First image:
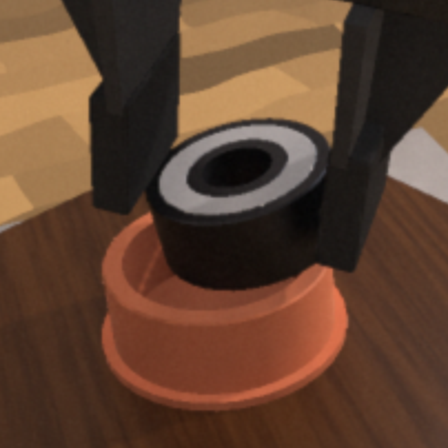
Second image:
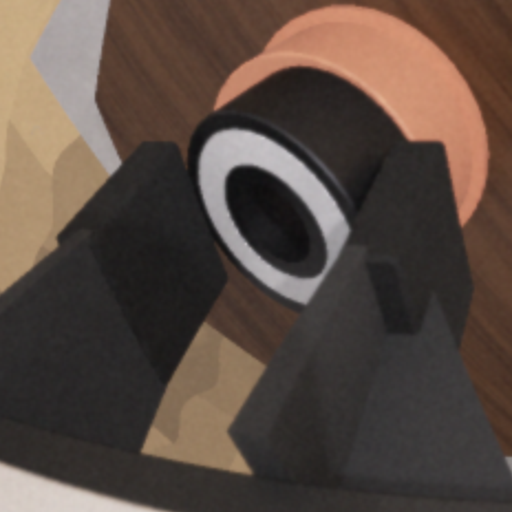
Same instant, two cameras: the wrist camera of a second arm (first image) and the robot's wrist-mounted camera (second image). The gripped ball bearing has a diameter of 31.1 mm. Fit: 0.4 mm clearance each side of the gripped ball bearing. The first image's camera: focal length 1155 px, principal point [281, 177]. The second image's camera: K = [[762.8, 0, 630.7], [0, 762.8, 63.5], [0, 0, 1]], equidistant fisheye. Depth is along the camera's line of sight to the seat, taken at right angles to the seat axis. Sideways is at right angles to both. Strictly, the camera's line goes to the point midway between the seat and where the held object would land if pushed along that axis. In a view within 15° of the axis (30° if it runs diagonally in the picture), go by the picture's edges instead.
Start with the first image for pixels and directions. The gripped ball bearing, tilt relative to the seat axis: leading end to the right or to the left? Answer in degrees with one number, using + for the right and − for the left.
8
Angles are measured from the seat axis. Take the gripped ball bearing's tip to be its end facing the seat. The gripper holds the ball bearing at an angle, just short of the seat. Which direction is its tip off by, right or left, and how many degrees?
Right, 8 degrees
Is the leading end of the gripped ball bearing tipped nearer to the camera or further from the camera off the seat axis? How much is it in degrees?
further, 1°
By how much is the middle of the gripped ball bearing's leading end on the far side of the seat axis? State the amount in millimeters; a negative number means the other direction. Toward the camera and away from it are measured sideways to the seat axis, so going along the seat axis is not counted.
1
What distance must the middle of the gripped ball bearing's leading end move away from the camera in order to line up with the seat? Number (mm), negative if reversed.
-1
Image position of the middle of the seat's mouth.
[216, 252]
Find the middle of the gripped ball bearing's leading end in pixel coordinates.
[254, 232]
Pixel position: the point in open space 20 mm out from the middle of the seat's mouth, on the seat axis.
[204, 149]
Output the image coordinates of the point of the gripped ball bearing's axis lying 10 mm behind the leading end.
[241, 183]
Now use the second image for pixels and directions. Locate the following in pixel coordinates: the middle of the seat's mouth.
[313, 180]
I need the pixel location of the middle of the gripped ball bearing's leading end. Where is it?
[333, 170]
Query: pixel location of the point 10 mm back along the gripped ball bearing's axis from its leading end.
[288, 210]
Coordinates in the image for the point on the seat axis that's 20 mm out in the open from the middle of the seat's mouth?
[233, 255]
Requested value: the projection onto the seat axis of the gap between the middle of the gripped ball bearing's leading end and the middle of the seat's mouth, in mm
3 mm
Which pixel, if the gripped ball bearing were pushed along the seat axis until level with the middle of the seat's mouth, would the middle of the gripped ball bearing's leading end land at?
[342, 162]
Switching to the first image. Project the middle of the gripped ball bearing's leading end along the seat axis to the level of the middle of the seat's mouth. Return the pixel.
[255, 244]
